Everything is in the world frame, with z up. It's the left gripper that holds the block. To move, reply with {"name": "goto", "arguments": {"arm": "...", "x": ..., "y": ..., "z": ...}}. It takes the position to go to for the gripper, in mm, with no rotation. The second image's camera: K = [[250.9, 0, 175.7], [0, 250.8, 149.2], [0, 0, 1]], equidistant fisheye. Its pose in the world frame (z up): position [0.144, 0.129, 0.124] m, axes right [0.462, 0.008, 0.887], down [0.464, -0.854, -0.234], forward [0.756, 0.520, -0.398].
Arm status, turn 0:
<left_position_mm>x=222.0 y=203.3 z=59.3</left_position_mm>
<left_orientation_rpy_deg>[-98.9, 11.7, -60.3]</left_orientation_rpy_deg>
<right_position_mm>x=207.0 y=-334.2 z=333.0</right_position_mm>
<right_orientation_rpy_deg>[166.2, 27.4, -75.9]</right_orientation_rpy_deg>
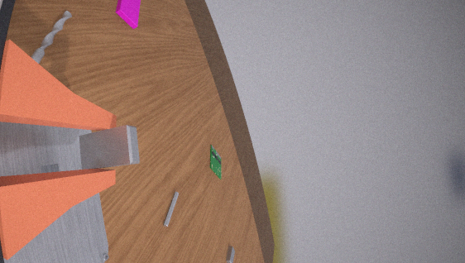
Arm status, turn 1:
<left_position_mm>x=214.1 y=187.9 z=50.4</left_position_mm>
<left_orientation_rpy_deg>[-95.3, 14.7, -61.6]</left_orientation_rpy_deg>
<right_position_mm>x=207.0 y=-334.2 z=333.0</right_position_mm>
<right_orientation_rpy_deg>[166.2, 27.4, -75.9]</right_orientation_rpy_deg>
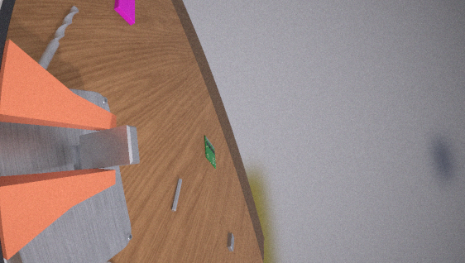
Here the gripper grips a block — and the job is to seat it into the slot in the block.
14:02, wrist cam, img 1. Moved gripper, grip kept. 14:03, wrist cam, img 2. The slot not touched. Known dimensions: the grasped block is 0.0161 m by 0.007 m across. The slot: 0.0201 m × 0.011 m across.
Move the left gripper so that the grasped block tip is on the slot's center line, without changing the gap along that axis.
{"name": "goto", "arguments": {"arm": "left", "x": 220.3, "y": 185.6, "z": 49.8}}
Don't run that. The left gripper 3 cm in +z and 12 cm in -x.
{"name": "goto", "arguments": {"arm": "left", "x": 94.1, "y": 187.9, "z": 80.4}}
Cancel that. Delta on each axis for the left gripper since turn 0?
x=-7.9 y=-15.4 z=-8.9
